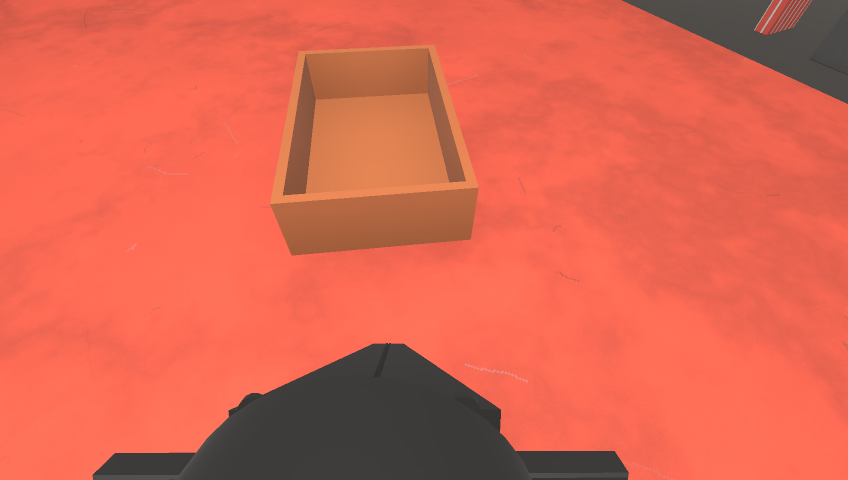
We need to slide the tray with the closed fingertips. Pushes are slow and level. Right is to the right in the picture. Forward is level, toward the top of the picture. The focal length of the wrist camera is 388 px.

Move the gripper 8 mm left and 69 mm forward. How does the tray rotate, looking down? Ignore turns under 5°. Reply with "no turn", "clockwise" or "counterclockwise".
no turn

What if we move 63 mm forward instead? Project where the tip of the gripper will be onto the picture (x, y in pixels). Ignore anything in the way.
(397, 213)

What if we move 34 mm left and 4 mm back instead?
(275, 373)
